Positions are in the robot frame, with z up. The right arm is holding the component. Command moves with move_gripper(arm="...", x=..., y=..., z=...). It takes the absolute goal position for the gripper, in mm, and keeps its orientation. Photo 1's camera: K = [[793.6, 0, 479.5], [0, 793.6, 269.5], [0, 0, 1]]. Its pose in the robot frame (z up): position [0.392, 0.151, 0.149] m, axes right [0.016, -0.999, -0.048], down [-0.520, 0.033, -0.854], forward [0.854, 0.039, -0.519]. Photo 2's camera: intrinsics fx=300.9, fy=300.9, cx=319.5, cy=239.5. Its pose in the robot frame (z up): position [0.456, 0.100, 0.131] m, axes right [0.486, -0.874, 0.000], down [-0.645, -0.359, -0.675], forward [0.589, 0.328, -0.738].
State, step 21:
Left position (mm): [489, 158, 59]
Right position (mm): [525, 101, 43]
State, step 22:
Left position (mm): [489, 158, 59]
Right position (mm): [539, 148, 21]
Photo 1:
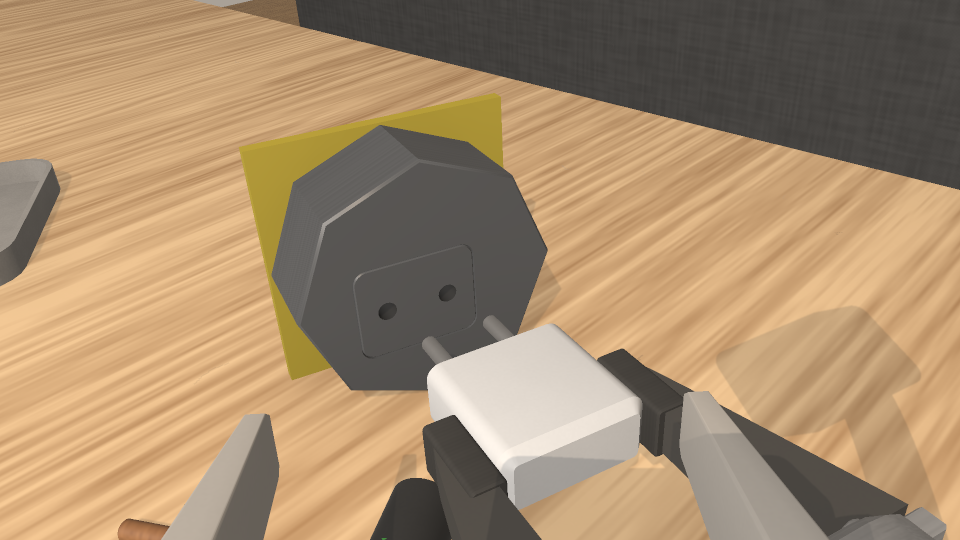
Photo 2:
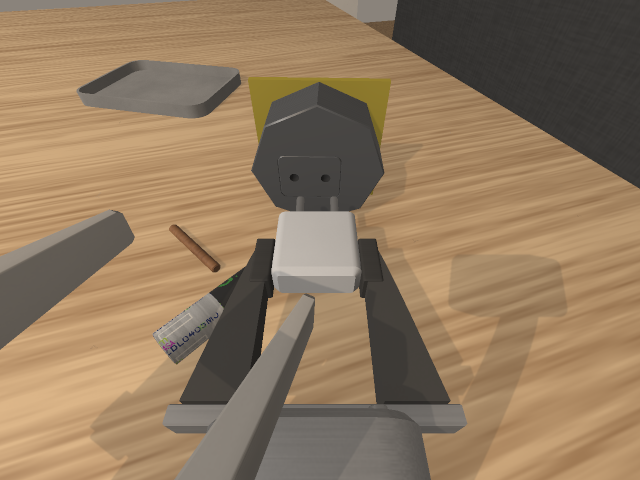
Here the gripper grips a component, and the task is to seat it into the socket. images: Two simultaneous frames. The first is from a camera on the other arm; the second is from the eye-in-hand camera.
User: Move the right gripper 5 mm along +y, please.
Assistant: move_gripper(arm="right", x=539, y=153, z=21)
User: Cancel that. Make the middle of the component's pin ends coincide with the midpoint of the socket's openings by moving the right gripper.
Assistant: move_gripper(arm="right", x=552, y=160, z=23)
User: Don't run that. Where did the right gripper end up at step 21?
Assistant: [525, 101, 43]
